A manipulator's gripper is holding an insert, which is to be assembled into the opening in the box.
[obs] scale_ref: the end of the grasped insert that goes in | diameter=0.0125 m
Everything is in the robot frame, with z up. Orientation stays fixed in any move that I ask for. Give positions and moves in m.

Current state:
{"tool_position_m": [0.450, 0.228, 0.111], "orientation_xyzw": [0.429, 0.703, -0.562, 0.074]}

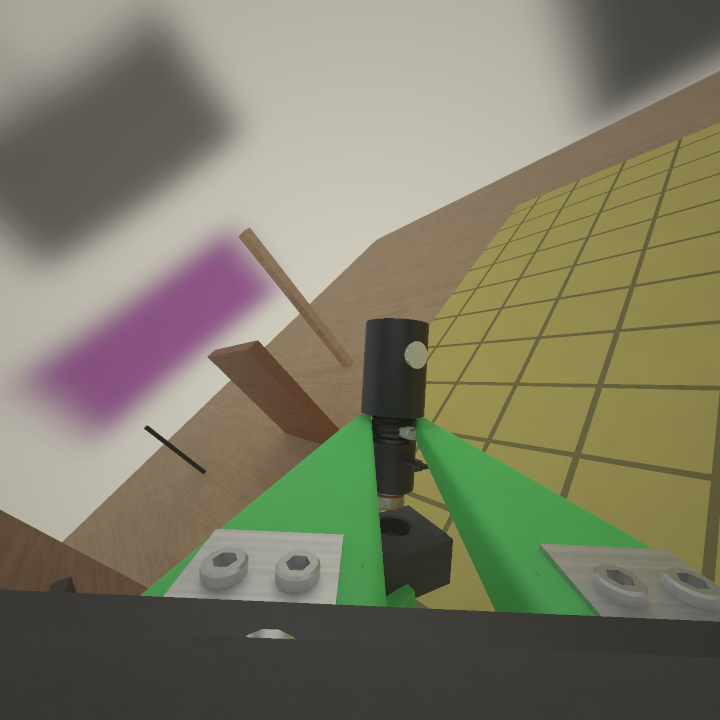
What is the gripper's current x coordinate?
0.450
